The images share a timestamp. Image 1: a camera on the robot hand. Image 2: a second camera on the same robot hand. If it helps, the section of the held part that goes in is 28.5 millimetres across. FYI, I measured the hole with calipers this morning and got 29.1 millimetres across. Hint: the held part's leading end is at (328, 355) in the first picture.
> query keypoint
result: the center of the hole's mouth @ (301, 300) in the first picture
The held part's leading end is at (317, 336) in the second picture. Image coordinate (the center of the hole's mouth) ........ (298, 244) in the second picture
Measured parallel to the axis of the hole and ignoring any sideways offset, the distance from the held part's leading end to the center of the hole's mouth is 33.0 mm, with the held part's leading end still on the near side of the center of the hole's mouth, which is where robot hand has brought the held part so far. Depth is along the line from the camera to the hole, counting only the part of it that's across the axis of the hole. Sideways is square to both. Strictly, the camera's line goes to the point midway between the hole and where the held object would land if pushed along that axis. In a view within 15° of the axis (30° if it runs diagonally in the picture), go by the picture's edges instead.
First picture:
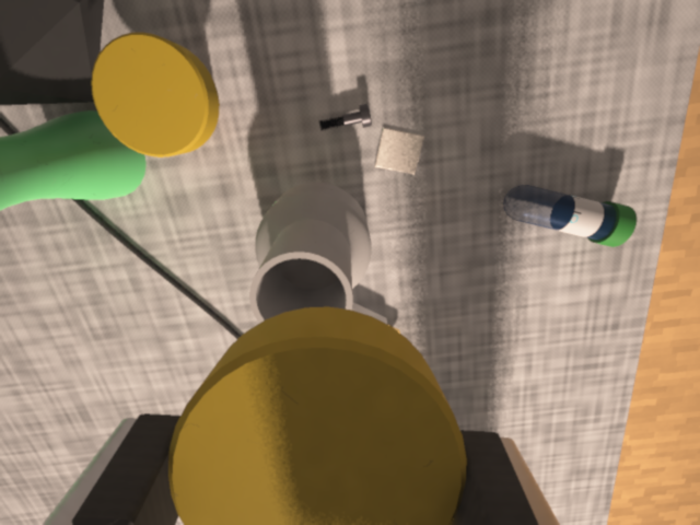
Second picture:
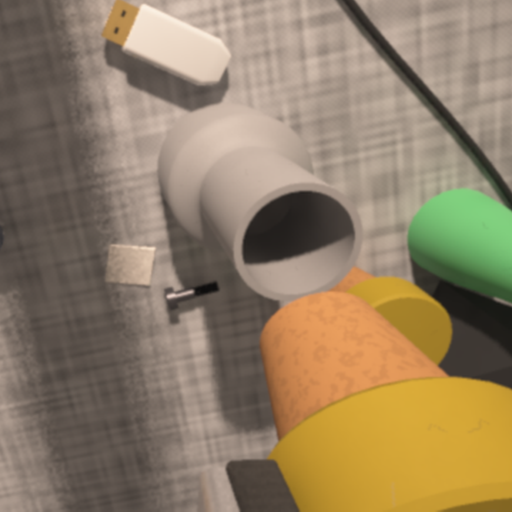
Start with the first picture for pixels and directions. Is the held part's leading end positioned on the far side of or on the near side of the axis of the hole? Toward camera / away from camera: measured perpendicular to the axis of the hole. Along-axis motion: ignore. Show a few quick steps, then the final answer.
The first picture: leading end at (328, 355), hole at (301, 300)
The second picture: leading end at (317, 336), hole at (298, 244)
Let g be the gap along the axis, d the offset away from the first picture's camera, and s the offset to the right in the first picture
s ≈ 9.7 mm
In the first picture it looks 11.1 mm out along the axis: 0.48 g + 0.88 d - 0.08 s = 11.1
In the second picture it looks 14.7 mm out along the axis: 0.56 g - 0.52 d - 0.64 s = 14.7
Solving: g = 33.1 mm, d = -4.6 mm
Answer: near side
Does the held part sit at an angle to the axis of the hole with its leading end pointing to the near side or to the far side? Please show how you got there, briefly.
Leading end at (328, 355)
30 mm back along its center line: (321, 440)
If it were straight, that would be at (320, 470)
The difference has a component of 27.1 px to the near side
At about 4.71 px/mm, that's 27.1 / 4.71 = 5.8 mm
Its rear end leans asin(5.8 / 30) = 11° that way, so its leading end points to the far side
Answer: far side
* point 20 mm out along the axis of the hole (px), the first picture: (293, 334)
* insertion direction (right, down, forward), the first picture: [-0.01, -0.37, 0.93]
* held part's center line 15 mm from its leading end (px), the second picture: (358, 407)
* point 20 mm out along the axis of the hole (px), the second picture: (337, 284)
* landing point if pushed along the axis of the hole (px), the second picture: (258, 257)
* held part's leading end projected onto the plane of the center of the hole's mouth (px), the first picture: (333, 292)
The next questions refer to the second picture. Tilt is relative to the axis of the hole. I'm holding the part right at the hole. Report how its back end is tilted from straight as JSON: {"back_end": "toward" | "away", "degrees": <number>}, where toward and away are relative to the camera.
{"back_end": "away", "degrees": 9}
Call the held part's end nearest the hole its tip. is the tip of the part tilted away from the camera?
no
